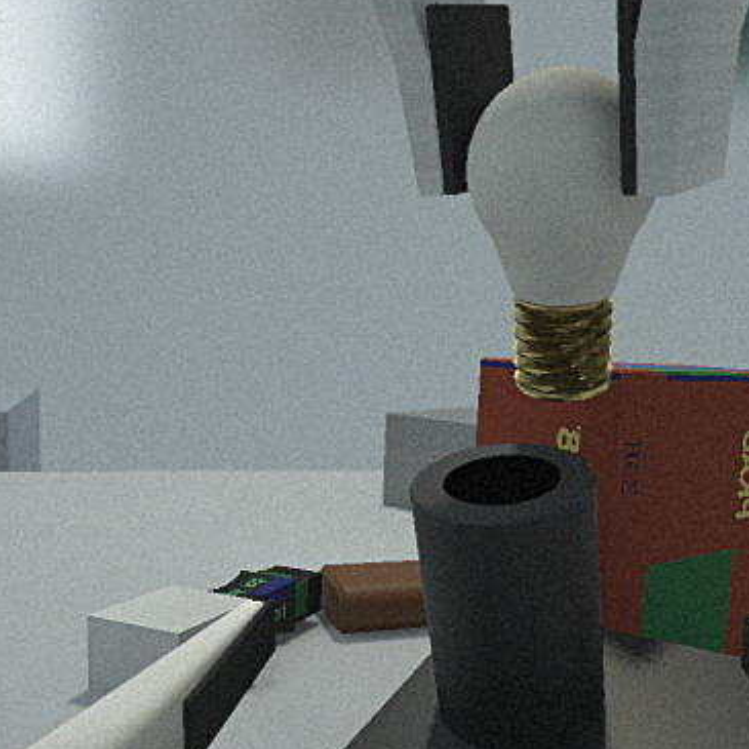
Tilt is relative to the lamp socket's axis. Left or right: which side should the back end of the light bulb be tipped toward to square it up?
Left

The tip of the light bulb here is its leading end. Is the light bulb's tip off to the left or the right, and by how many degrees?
The left, 3°

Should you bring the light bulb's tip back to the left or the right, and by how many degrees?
The right, 3°

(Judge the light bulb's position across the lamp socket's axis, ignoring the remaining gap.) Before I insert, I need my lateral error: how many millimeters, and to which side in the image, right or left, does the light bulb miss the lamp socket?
11 mm, right

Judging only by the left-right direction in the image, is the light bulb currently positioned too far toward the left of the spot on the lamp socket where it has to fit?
No

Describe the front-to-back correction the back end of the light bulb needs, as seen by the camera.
Leaning away from the camera

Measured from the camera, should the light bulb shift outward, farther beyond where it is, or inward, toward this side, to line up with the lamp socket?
Inward

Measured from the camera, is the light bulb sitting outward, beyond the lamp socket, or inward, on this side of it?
Outward

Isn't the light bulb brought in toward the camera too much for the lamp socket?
No
